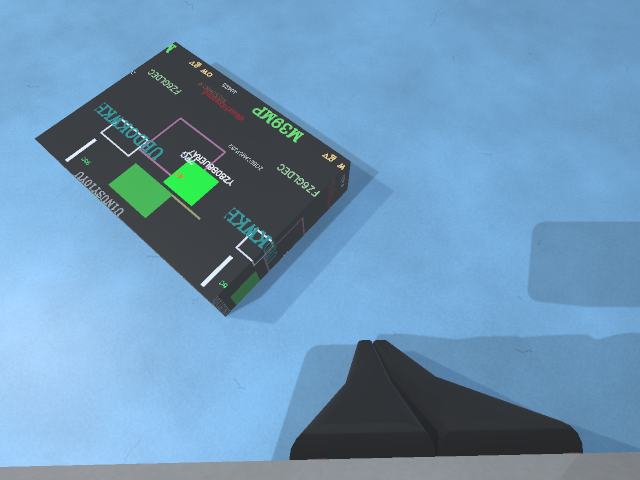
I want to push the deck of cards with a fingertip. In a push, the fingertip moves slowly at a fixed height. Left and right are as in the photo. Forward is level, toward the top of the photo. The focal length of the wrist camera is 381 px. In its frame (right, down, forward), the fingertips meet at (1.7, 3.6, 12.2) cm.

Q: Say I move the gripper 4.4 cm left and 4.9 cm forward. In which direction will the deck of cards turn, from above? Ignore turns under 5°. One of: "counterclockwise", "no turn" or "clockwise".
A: no turn

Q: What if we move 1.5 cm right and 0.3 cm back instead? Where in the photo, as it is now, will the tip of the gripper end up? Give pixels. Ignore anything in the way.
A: (418, 362)
